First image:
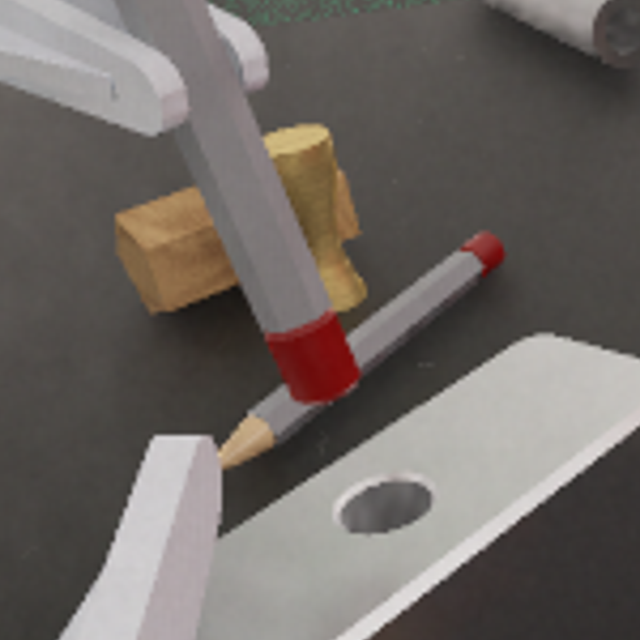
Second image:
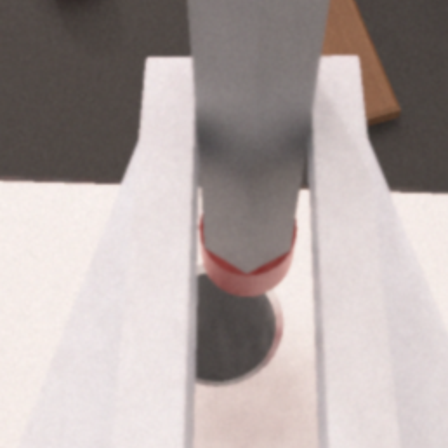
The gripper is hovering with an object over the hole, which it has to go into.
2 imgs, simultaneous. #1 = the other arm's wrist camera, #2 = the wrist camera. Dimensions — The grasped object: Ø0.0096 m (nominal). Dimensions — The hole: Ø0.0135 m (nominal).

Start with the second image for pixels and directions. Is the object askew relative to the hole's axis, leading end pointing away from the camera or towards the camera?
away

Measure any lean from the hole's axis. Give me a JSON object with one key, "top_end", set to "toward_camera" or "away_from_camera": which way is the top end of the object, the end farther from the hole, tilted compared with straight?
{"top_end": "toward_camera"}

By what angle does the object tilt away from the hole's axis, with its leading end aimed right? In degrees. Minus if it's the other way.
-0.6

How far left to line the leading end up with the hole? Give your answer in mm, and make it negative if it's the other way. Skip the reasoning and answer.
+3.5

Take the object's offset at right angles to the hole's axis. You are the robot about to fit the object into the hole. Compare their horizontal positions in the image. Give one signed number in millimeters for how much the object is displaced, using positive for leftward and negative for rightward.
-3.5 mm

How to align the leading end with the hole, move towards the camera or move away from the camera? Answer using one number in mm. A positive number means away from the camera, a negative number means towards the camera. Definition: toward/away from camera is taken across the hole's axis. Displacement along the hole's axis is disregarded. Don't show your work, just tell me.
+0.4

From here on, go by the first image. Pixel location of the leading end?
(329, 391)

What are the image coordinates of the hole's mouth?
(384, 502)

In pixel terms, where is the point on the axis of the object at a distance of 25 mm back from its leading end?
(253, 217)

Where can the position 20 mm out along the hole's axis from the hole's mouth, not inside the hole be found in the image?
(350, 382)

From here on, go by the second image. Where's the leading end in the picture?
(247, 252)

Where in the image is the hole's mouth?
(217, 322)

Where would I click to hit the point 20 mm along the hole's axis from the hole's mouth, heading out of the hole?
(213, 252)

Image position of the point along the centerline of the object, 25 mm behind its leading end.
(250, 183)

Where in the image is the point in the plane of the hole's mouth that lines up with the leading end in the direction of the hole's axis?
(248, 324)

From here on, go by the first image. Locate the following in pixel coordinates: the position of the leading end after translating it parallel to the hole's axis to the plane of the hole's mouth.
(365, 514)
